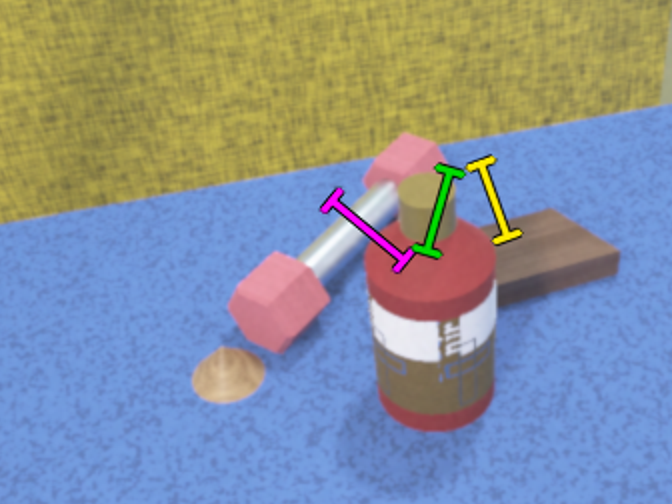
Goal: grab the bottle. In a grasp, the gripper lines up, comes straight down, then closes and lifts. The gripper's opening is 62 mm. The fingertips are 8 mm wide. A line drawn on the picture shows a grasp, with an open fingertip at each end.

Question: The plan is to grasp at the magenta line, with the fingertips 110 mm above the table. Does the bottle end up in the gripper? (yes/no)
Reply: no
